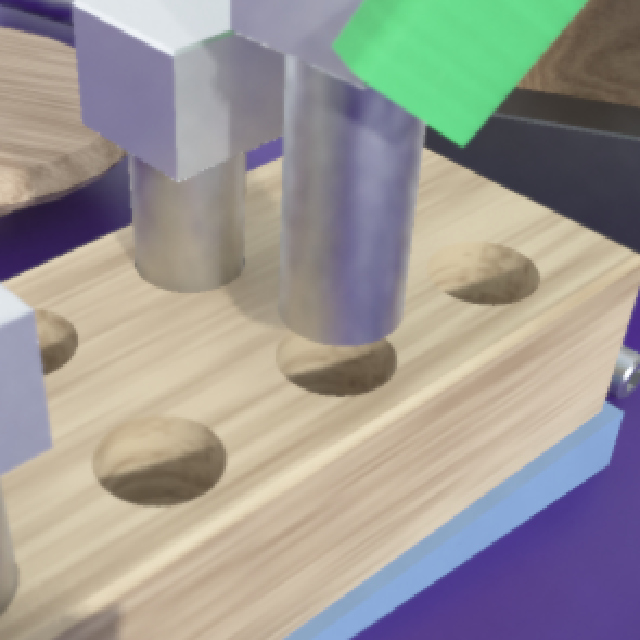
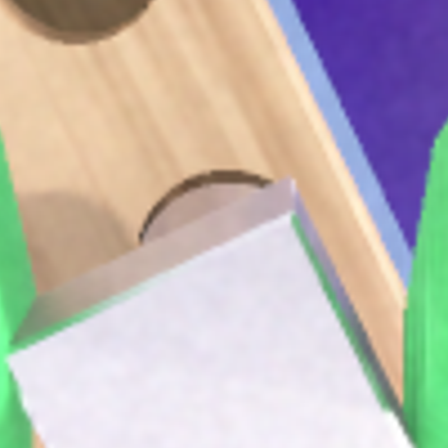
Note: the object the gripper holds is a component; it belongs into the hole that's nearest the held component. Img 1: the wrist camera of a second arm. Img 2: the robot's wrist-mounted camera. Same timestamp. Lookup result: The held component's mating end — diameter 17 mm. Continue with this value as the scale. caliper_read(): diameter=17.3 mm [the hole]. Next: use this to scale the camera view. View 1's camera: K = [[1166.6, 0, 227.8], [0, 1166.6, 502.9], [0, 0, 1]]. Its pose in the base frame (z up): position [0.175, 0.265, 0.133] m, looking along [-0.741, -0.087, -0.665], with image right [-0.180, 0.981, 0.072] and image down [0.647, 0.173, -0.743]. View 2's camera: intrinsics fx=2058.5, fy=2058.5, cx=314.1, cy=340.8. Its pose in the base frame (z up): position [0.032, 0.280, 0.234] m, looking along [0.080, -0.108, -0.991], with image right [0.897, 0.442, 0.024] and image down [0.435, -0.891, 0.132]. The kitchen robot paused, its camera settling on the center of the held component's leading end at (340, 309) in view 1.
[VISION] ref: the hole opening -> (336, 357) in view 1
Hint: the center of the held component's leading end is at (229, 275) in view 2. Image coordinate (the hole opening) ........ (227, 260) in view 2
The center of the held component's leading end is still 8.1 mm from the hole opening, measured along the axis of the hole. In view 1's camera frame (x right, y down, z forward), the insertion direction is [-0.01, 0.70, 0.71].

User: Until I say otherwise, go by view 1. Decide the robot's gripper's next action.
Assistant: It's lined up and straight, so slide it straight in.
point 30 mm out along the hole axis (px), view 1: (353, 163)
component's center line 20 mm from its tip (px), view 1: (350, 174)
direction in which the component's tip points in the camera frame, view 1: [0.00, 0.73, 0.68]
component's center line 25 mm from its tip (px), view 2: (224, 332)
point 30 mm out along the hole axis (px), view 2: (235, 324)
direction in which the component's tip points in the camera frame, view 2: [-0.03, -0.21, 0.98]
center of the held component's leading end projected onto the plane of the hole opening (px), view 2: (227, 260)
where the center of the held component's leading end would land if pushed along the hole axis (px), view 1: (336, 357)
